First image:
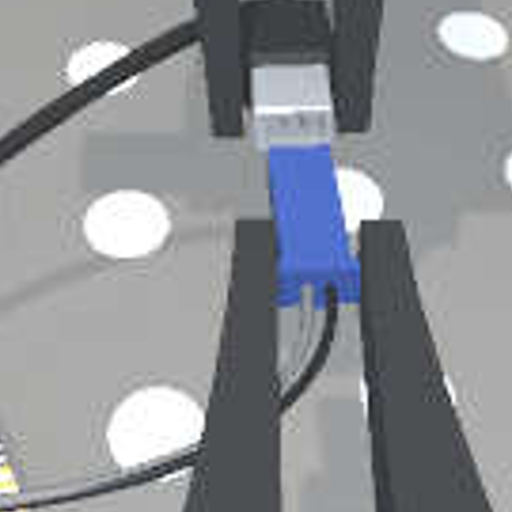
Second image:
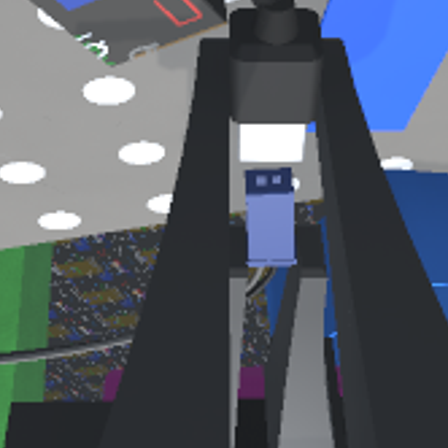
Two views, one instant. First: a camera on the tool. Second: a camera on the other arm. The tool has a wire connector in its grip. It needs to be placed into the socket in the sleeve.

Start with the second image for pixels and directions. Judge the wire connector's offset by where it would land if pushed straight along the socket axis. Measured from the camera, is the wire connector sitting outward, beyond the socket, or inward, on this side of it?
Inward
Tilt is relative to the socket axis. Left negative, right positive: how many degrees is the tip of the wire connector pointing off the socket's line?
-2.4°
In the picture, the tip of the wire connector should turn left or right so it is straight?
right
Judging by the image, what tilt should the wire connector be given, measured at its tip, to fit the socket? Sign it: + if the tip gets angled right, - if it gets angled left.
2.4°
